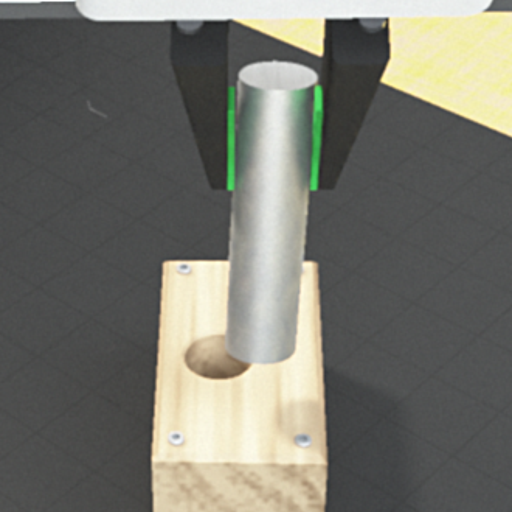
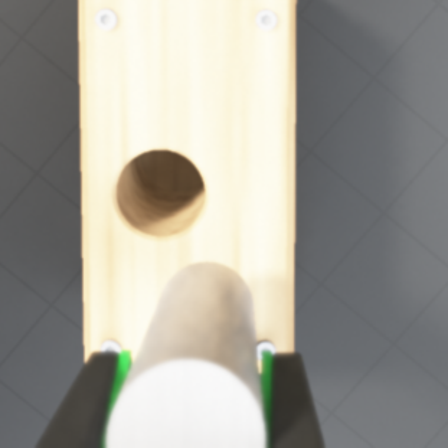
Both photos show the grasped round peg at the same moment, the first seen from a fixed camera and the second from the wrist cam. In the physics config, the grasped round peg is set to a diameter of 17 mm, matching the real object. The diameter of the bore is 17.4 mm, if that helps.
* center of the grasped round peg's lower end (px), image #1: x=260, y=346
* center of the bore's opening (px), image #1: x=218, y=354
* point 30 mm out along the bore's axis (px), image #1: x=219, y=261
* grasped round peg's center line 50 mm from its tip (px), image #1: x=273, y=152
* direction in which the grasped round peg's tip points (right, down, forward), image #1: [0.01, 0.87, 0.50]
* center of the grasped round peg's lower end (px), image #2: x=206, y=310
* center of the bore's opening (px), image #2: x=160, y=194
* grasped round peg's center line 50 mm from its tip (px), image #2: x=193, y=392
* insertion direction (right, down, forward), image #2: [0.01, -0.10, 0.99]
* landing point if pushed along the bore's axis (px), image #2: x=212, y=274
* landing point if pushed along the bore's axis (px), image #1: x=259, y=398
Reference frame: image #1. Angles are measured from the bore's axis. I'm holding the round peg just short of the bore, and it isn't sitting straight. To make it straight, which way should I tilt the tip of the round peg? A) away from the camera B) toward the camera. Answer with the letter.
A
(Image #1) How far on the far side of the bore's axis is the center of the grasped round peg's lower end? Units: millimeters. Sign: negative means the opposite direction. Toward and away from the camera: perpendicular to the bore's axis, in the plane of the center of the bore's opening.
-15.9
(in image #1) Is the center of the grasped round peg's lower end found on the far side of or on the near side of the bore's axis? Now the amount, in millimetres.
near side, 15.9 mm
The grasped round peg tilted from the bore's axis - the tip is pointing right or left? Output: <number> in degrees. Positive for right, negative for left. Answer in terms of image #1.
-2
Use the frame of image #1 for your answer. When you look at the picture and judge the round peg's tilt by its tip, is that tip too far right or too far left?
The tip is too far left.
